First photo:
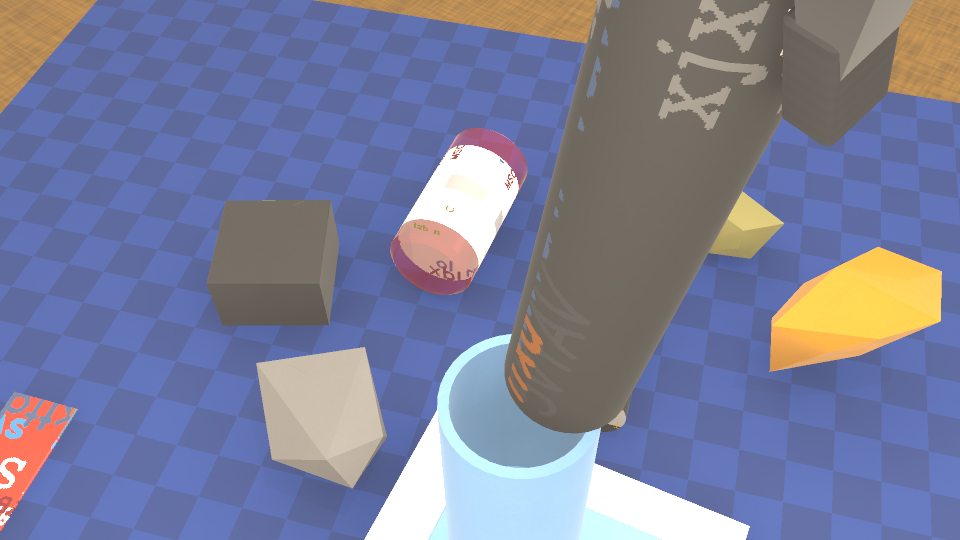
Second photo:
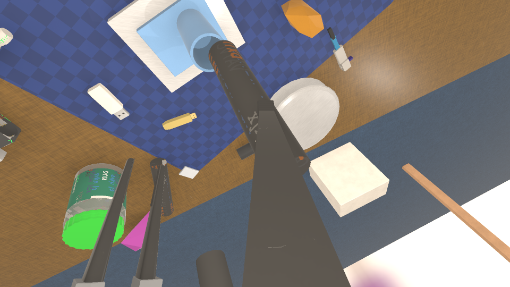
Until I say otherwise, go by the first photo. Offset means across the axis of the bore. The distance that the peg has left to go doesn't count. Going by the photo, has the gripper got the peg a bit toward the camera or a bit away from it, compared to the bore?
A bit away from the camera, 5.7 mm.
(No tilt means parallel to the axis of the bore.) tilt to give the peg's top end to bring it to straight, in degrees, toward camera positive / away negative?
-6°
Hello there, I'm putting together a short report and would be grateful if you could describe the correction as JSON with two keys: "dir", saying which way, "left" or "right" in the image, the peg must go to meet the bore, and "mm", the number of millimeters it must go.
{"dir": "left", "mm": 7.8}
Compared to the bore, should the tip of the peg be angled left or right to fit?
Right.
